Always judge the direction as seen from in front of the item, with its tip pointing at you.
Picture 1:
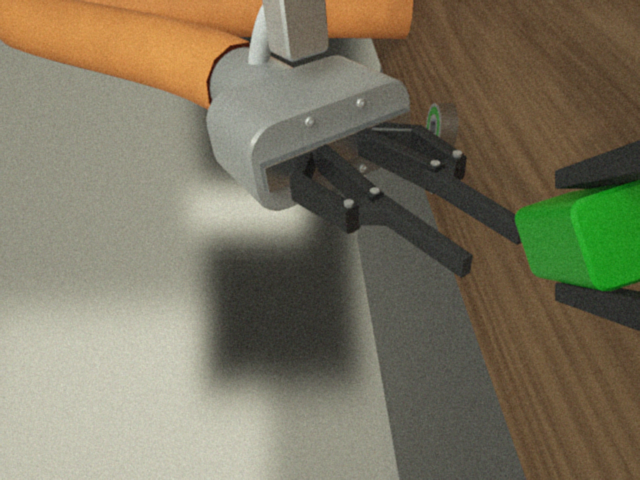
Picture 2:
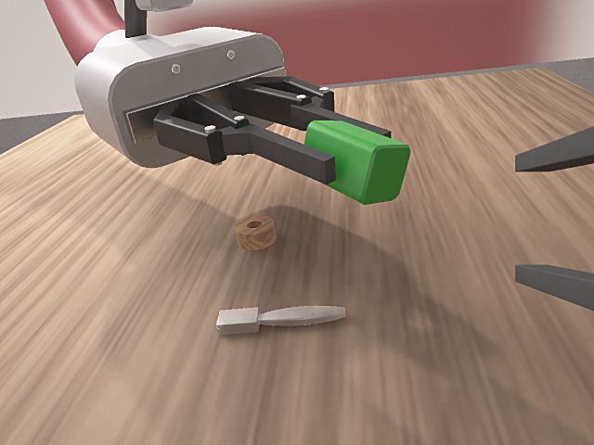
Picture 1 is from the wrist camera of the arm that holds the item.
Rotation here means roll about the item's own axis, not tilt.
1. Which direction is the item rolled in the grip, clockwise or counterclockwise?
Clockwise

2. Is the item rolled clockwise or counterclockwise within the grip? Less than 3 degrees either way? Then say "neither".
Clockwise
